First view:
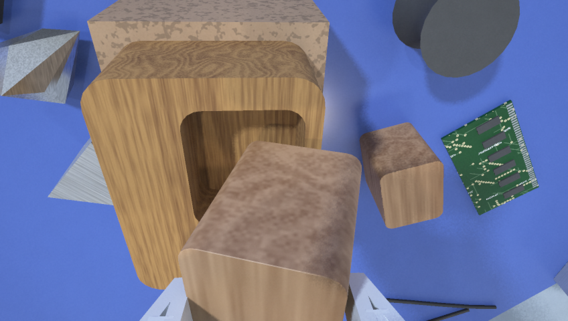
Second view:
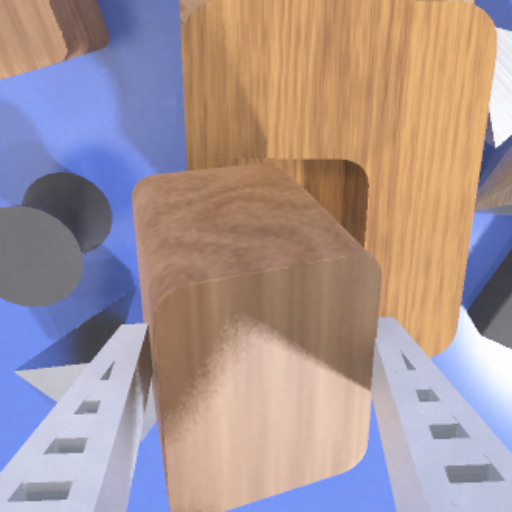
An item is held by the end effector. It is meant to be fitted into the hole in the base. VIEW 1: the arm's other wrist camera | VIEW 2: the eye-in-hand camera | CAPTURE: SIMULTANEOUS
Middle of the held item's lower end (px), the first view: (299, 204)
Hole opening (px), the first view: (245, 174)
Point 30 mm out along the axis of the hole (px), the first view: (245, 242)
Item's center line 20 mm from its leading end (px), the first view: (284, 251)
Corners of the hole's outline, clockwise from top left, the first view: (176, 111), (307, 109), (299, 222), (196, 227)
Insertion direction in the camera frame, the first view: [-0.09, -0.57, 0.81]
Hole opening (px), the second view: (288, 247)
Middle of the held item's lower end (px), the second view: (215, 257)
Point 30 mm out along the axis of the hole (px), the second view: (291, 321)
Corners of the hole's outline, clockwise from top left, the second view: (209, 157), (370, 159), (358, 328), (215, 326)
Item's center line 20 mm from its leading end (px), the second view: (238, 307)
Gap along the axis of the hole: 12 mm
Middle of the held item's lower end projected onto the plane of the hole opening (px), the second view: (221, 233)
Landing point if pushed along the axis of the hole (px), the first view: (295, 181)

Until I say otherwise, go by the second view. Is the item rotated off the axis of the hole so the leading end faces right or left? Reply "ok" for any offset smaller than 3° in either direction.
Left

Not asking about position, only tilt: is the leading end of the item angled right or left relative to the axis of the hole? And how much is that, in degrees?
18.9° left

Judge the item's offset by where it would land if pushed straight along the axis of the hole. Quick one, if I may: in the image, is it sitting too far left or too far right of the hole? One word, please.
left

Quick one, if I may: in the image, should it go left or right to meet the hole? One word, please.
right

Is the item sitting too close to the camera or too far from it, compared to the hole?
Too close

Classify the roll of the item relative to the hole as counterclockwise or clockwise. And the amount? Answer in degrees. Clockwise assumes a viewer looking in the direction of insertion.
0.5° counterclockwise
